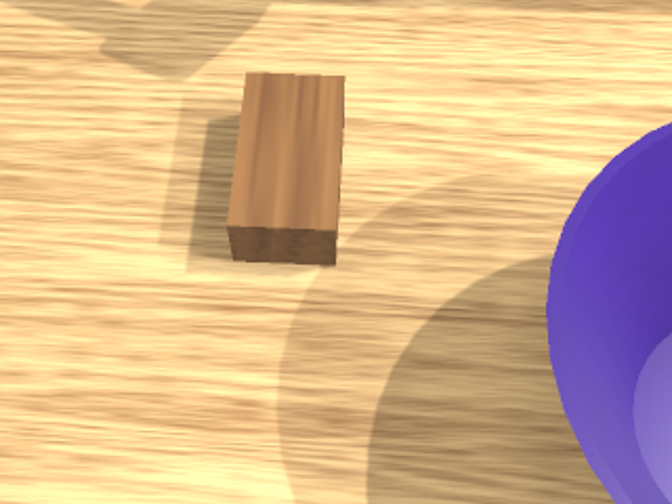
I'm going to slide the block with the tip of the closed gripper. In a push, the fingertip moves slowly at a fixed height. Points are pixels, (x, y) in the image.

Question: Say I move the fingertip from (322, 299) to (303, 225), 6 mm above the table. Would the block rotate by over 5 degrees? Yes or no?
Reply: No

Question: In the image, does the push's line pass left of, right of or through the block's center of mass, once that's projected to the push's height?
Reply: Through it

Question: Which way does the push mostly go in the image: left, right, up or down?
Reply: up
